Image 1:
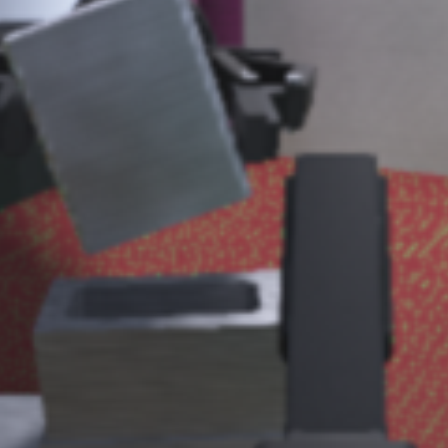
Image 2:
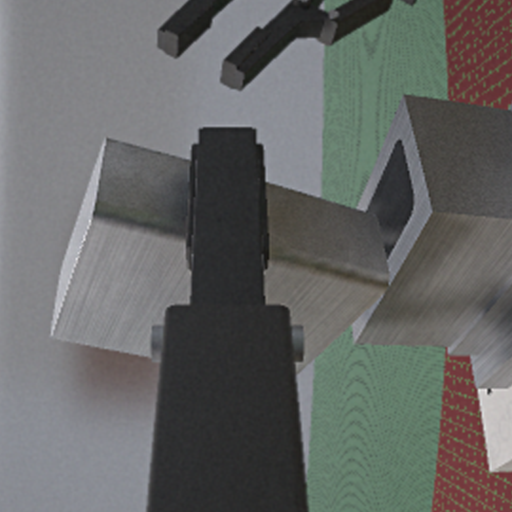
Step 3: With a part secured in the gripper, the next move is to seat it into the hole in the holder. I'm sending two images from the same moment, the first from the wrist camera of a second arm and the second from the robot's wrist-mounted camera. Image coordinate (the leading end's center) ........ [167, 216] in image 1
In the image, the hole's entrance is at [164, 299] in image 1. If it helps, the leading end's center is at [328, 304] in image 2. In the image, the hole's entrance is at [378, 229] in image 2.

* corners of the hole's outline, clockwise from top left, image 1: [74, 286], [258, 280], [262, 313], [63, 320]
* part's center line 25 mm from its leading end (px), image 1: [136, 133]
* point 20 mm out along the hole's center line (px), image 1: [160, 226]
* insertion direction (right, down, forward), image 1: [-0.01, 0.93, 0.38]
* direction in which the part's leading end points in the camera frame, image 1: [0.28, 0.87, 0.41]
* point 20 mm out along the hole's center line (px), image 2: [305, 224]
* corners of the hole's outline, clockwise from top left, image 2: [400, 132], [416, 205], [357, 312], [350, 246]
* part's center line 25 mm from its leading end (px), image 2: [233, 282]
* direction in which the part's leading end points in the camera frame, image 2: [0.92, 0.21, 0.32]
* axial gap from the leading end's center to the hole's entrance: 0.0156 m
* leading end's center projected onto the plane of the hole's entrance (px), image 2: [388, 306]
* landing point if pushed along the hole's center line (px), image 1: [170, 268]
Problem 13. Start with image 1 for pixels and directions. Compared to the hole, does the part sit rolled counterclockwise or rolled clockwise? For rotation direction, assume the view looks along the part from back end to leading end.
counterclockwise
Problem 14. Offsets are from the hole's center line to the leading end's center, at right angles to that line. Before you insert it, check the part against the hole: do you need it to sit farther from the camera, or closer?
Closer
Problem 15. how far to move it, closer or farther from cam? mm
closer, 23.0 mm
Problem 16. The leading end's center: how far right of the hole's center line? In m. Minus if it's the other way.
0.0021
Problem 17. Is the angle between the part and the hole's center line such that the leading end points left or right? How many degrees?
17° right
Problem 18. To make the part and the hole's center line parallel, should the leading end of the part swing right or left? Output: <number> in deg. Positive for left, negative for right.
17
